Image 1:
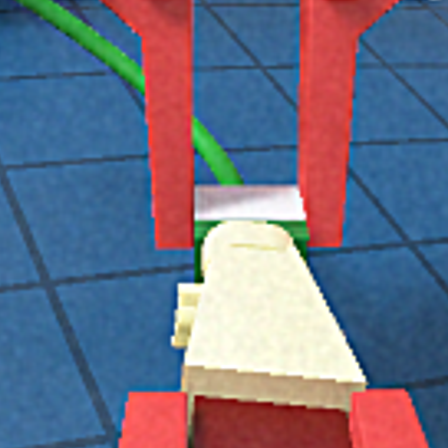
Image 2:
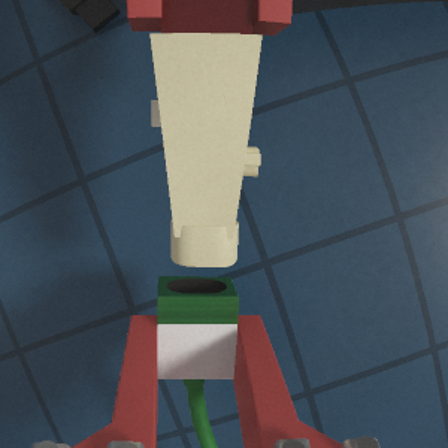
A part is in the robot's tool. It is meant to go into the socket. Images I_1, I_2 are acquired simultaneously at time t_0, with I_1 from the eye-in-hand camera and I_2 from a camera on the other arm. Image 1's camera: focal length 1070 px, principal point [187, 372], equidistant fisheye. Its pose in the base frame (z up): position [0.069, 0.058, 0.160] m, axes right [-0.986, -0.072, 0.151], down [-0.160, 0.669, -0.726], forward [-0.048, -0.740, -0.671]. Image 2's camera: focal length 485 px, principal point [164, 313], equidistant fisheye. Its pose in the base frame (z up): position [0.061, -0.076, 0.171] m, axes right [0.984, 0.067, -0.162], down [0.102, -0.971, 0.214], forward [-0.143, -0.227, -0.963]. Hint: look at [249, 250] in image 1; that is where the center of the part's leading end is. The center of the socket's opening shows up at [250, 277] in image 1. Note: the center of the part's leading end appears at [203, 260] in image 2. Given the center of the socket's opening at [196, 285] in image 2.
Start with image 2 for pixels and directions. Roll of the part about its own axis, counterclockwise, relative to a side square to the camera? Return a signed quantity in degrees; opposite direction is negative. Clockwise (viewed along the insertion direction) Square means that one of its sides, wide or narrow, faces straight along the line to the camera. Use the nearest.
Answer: -2
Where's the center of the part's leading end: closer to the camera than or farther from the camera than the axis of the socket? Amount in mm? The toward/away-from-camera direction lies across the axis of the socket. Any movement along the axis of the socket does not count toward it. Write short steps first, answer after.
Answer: Image 2: tip at [203, 260], socket at [196, 285]
Image 1: tip at [249, 250], socket at [250, 277]
Let g be the gap along the axis, d the offset away from image 2's camera, and s the offset to the right in image 2
s ≈ 1.7 mm
In image 2 it looks 6.1 mm out along the axis: 0.94 g + 0.34 d = 6.1
In image 1 it looks -4.5 mm out along the axis: 0.46 g + 0.87 d - 0.16 s = -4.5
Solving: g = 10.2 mm, d = -10.3 mm
Final answer: Closer, 10.3 mm
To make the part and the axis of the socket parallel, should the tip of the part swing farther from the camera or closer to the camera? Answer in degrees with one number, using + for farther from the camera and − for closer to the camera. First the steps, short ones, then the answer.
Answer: If it were straight, the part would be seen about 73° from end-on
It's seen about 73° from end-on
Its rear end leans 73 - 73 = 0°
Final answer: 0
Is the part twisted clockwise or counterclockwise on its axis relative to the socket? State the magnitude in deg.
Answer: Clockwise, 7°
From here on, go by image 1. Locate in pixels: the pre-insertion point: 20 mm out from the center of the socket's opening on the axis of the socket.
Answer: [255, 332]
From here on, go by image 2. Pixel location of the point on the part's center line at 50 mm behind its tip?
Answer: [207, 46]
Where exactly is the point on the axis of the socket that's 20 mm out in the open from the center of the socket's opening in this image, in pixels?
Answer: [198, 211]
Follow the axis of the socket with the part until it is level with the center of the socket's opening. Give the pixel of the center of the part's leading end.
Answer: [202, 300]
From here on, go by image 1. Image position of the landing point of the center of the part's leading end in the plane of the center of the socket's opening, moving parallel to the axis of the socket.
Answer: [246, 225]
